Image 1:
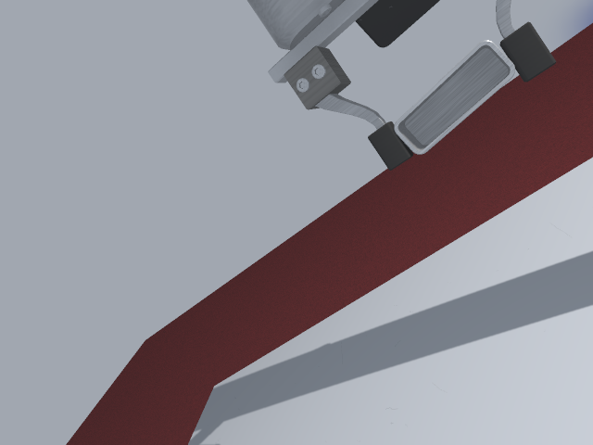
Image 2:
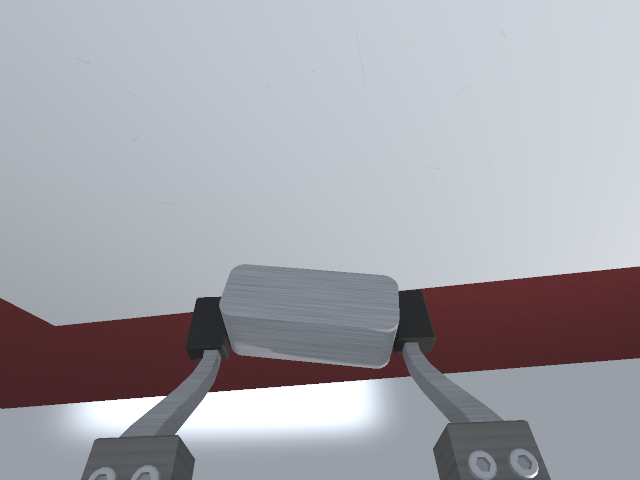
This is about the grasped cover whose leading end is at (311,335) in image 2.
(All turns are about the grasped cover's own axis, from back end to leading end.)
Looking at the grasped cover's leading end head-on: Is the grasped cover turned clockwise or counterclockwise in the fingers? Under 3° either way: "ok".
counterclockwise
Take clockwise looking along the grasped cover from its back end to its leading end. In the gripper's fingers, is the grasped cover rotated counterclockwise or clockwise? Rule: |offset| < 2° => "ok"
clockwise
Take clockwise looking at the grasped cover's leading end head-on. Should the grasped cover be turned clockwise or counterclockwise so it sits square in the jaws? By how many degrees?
clockwise, 8.4°
